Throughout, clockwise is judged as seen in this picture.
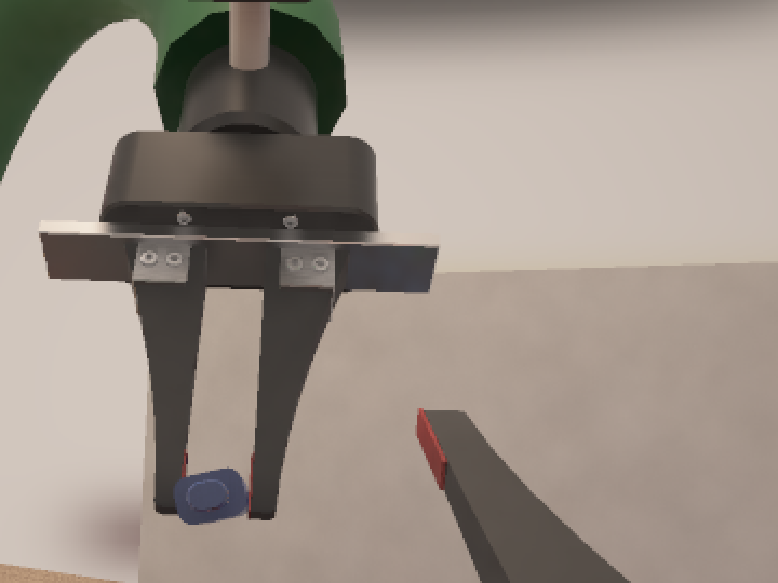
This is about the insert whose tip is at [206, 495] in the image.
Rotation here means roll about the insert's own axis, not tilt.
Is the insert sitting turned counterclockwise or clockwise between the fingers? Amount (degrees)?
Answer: counterclockwise, 15°
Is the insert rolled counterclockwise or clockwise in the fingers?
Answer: counterclockwise
